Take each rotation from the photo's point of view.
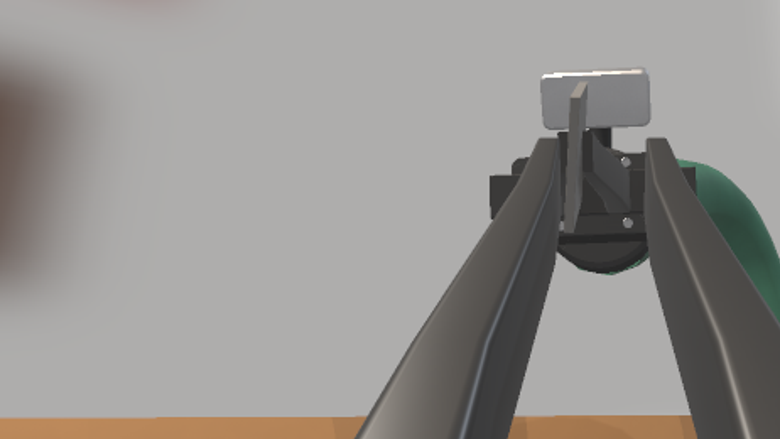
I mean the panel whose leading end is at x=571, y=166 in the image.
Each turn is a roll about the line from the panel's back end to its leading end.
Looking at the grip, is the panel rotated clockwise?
Yes
